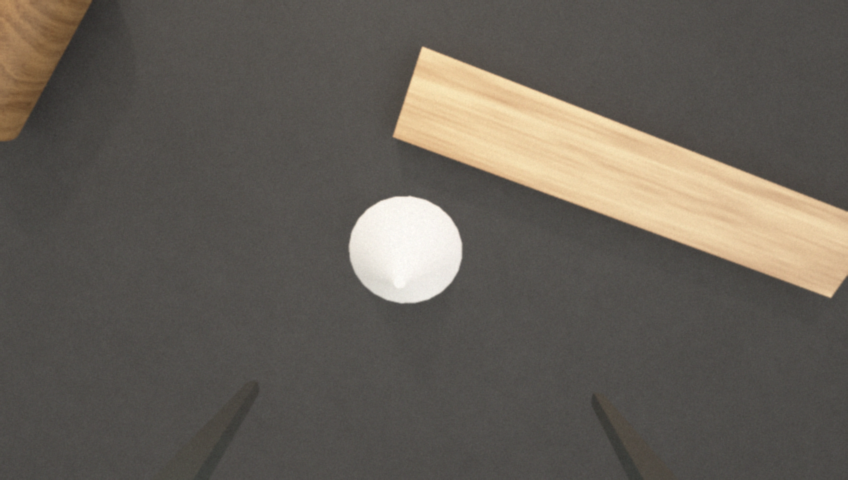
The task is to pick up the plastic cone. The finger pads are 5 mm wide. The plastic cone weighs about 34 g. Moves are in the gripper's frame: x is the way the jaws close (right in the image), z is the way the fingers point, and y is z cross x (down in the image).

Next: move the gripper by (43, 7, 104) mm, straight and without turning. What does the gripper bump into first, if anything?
The plastic cone

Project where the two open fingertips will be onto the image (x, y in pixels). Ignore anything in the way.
(410, 281) and (601, 287)

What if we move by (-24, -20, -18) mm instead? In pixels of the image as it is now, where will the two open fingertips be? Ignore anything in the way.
(136, 364) and (536, 377)

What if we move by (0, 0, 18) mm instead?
(278, 354) and (573, 364)

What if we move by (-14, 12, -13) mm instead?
(198, 448) and (554, 461)

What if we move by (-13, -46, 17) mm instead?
(226, 233) and (554, 243)
